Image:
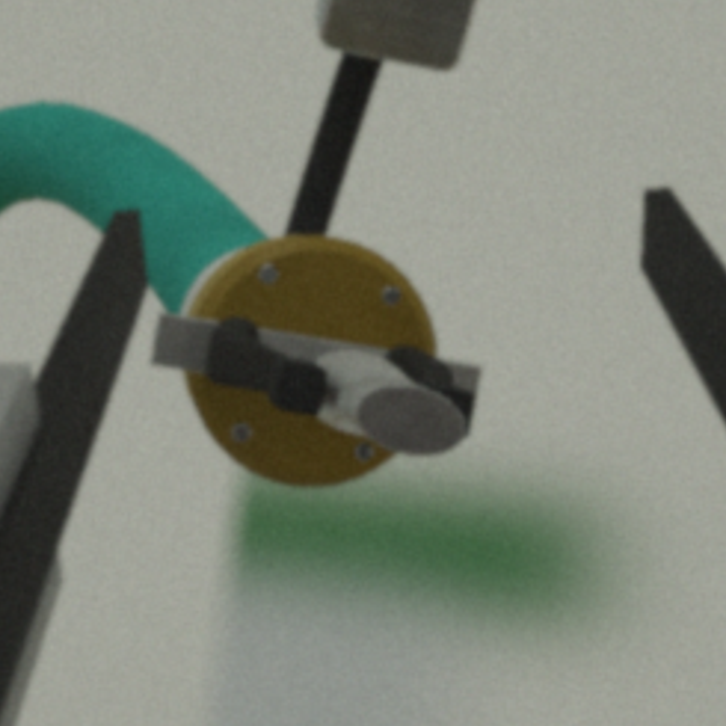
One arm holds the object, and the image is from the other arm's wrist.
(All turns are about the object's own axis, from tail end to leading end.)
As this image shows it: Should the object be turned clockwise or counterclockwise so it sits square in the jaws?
Counterclockwise
